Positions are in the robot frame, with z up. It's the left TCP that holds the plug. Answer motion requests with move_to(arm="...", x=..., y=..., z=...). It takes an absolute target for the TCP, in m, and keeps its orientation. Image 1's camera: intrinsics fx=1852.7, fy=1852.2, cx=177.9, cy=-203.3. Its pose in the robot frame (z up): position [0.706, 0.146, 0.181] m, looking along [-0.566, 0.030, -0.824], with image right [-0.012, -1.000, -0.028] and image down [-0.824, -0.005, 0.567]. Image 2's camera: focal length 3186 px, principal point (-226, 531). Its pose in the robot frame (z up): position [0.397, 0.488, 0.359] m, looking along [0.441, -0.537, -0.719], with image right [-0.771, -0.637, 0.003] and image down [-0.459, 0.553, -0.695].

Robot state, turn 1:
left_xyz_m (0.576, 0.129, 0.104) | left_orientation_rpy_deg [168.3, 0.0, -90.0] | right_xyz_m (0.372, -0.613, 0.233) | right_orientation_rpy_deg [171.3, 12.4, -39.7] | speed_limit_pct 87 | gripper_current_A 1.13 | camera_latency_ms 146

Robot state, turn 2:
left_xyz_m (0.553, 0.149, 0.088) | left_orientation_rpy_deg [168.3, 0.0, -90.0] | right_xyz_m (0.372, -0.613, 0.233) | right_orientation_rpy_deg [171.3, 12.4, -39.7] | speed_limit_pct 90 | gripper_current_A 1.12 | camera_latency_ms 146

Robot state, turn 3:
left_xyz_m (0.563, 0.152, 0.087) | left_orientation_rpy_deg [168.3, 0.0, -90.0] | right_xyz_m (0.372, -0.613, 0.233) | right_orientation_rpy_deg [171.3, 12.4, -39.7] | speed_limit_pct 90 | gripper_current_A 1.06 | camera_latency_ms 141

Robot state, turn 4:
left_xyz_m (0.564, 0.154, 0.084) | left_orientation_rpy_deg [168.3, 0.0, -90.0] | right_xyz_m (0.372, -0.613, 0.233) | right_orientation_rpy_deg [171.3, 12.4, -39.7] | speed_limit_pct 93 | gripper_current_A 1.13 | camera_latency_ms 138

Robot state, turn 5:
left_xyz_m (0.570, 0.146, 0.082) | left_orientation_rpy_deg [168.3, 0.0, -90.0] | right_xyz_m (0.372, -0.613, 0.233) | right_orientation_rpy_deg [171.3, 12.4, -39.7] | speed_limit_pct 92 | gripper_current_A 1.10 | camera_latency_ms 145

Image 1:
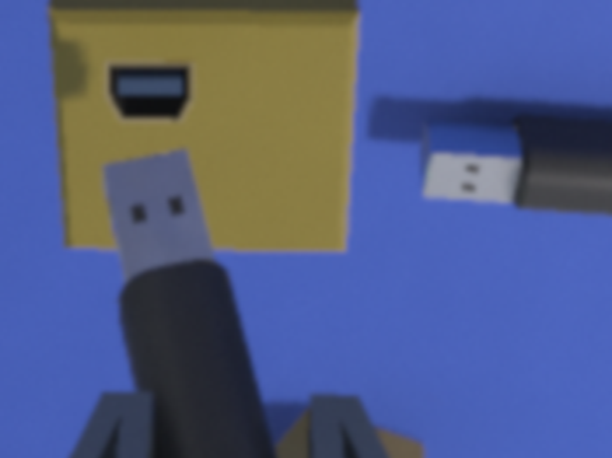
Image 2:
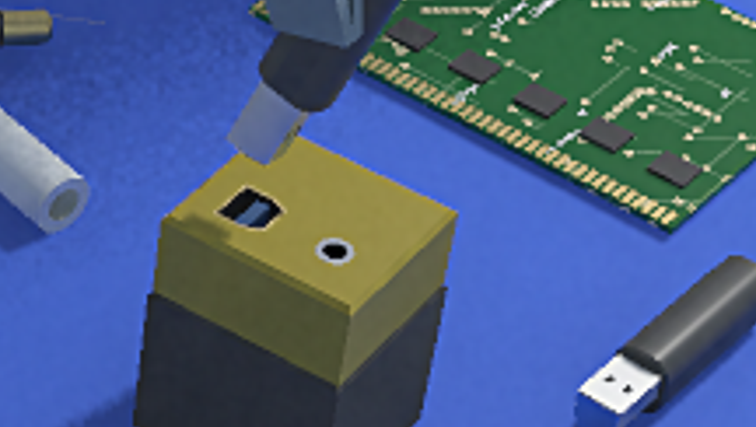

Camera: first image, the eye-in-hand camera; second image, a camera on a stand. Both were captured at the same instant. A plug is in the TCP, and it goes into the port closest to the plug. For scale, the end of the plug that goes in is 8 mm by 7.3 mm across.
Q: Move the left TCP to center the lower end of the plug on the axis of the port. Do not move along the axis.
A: move_to(arm="left", x=0.569, y=0.146, z=0.082)

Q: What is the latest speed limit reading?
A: 92%
